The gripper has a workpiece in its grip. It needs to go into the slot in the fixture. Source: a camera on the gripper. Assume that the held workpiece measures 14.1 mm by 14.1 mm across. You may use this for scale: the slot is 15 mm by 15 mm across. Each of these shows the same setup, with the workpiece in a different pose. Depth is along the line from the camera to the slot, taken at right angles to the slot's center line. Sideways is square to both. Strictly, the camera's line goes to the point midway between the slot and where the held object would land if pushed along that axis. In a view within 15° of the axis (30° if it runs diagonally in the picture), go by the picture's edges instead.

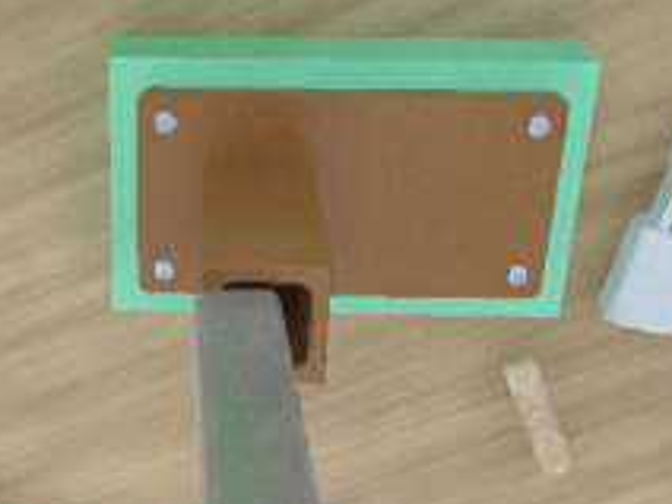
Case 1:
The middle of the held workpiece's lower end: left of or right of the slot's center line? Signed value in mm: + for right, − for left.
-4.6
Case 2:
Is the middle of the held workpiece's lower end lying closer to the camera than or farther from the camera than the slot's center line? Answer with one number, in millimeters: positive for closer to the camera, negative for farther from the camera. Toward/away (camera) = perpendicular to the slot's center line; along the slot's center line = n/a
0.5
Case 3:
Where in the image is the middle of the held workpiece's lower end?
(235, 329)
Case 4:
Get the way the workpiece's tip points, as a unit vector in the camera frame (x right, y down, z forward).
[0.00, -0.51, 0.86]

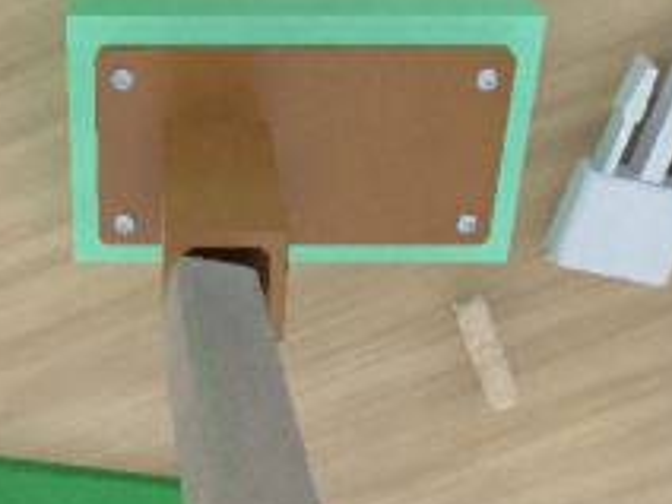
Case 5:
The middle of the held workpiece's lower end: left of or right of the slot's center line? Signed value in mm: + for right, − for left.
-2.9
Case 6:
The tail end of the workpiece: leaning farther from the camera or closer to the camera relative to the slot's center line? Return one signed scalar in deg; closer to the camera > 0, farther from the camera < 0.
0
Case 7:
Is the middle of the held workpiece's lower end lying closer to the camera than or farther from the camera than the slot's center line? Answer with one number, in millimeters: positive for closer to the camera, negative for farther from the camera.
4.6
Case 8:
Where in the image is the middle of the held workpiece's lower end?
(208, 300)
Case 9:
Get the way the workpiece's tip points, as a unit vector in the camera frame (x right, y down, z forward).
[-0.06, -0.57, 0.82]

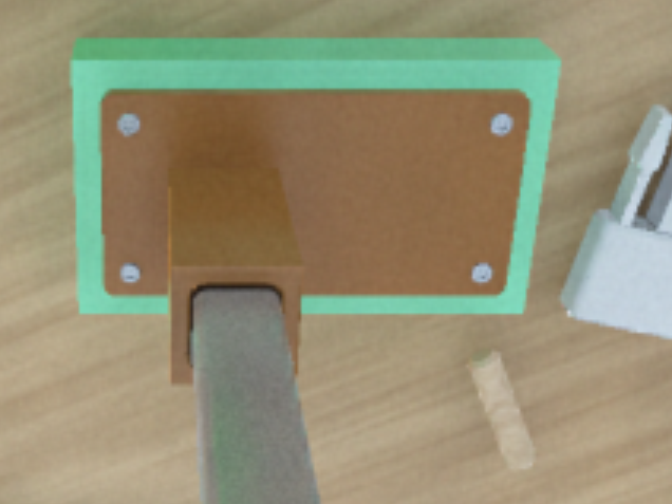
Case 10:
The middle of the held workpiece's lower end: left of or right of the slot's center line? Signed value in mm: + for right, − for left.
0.0
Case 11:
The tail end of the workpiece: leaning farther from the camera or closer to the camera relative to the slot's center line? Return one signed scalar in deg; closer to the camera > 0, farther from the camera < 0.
0
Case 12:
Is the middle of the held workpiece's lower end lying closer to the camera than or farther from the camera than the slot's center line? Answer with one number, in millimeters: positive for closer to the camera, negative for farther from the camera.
0.0
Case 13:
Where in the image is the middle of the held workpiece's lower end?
(235, 329)
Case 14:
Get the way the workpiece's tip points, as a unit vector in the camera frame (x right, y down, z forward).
[0.00, -0.51, 0.86]

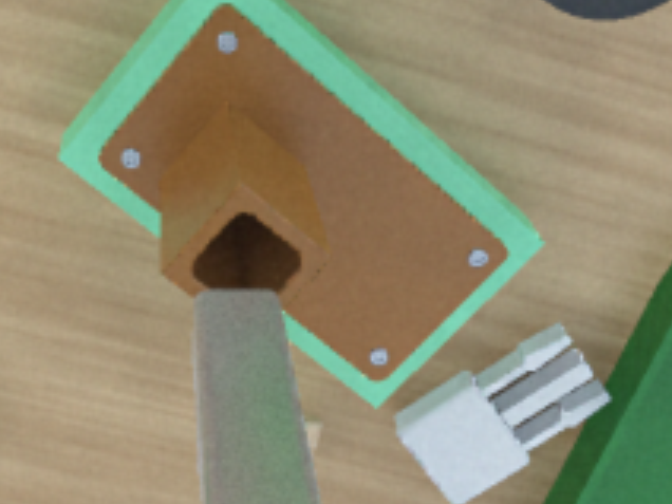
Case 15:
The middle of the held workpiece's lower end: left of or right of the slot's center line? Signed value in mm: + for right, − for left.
-3.3
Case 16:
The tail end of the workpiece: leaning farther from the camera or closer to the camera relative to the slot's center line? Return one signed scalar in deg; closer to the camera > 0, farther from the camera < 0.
0
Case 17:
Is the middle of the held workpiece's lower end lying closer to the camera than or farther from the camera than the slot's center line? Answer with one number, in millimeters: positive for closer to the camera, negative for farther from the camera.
-3.5
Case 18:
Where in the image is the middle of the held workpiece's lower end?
(235, 329)
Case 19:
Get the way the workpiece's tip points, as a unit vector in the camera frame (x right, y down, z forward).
[0.00, -0.51, 0.86]

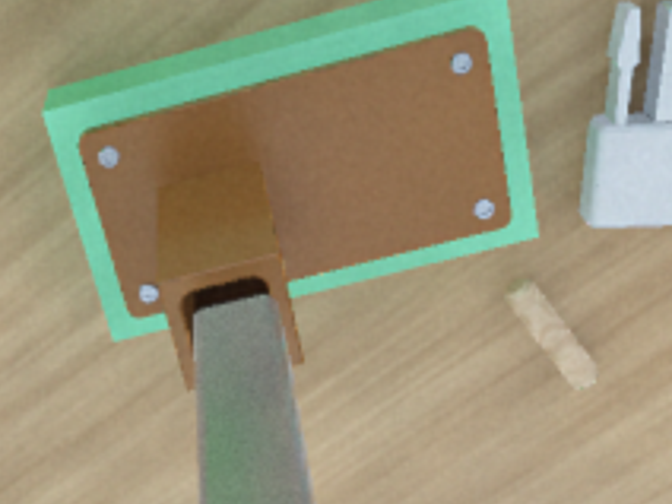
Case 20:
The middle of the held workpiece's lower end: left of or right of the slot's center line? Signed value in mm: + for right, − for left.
1.3
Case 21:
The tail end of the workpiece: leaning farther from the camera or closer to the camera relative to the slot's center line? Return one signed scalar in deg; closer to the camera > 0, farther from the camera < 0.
1
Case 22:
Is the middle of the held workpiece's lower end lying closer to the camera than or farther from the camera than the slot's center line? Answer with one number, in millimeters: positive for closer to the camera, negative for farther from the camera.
1.5
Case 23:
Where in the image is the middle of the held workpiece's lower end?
(241, 340)
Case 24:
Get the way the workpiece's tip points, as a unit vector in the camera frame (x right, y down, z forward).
[0.01, -0.49, 0.87]

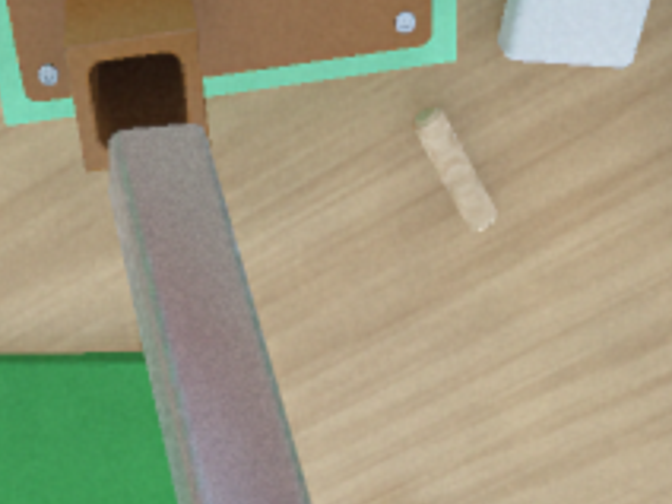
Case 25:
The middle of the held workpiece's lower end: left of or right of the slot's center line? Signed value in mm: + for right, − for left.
1.6
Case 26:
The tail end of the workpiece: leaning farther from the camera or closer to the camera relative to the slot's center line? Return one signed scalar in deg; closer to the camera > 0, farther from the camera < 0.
-21
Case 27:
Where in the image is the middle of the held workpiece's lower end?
(156, 162)
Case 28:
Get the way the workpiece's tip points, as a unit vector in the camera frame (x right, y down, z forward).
[-0.17, -0.82, 0.54]

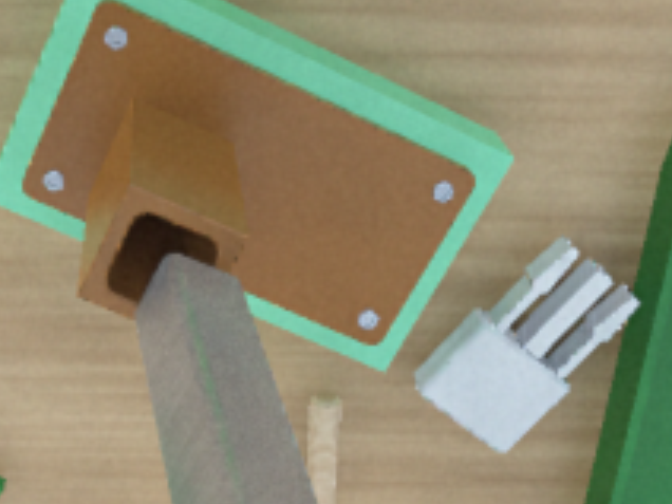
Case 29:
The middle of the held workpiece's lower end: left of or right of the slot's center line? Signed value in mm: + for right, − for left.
3.9
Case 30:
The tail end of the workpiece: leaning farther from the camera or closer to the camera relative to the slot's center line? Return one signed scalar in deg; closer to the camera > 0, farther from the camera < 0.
-5
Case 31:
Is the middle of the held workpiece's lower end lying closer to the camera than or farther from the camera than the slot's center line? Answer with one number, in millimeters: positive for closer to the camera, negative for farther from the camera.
-4.1
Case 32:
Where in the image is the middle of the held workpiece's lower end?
(187, 301)
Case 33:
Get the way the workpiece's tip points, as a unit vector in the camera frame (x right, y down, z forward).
[-0.11, -0.57, 0.81]

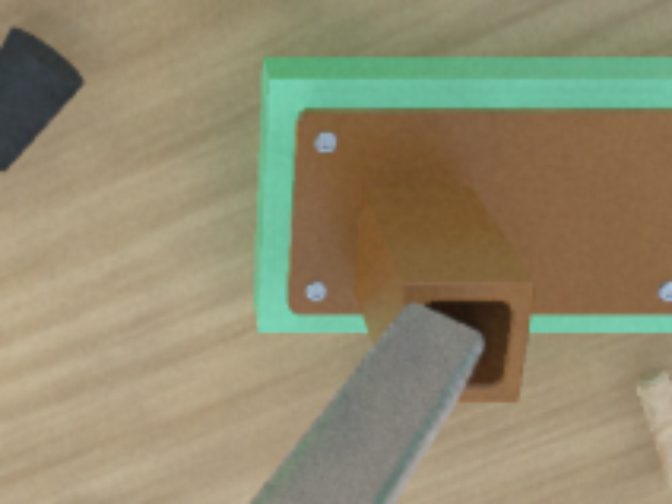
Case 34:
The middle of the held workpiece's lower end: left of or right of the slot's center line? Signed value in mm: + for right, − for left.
-5.1
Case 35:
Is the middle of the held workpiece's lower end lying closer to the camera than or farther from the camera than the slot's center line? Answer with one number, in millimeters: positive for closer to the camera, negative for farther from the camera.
3.4
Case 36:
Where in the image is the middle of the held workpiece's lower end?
(430, 353)
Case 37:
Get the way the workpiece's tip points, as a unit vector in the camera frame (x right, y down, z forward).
[0.42, -0.45, 0.79]
